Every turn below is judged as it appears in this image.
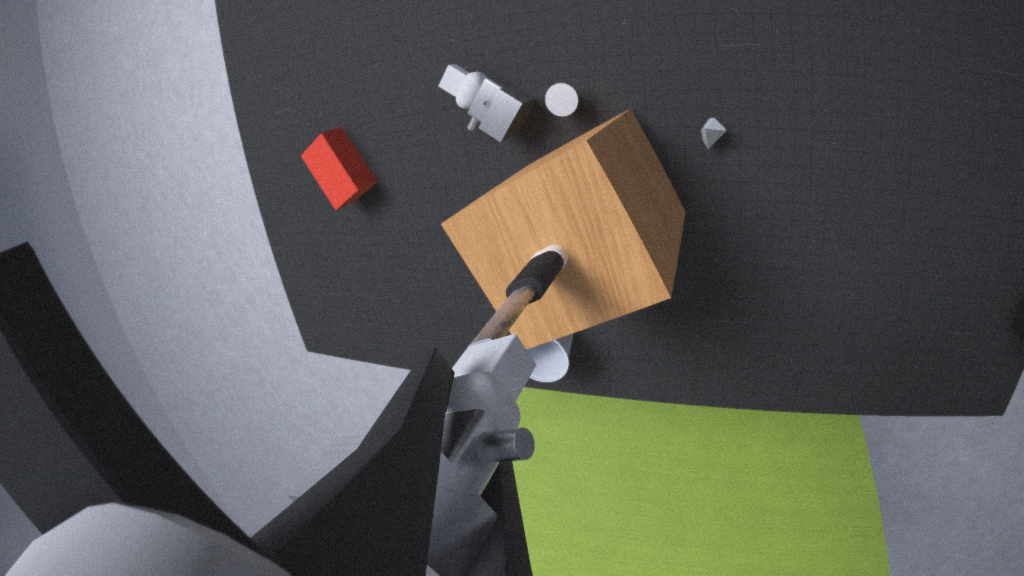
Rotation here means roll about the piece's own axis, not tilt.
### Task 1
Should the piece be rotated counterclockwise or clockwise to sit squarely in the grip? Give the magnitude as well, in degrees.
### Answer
clockwise, 1°
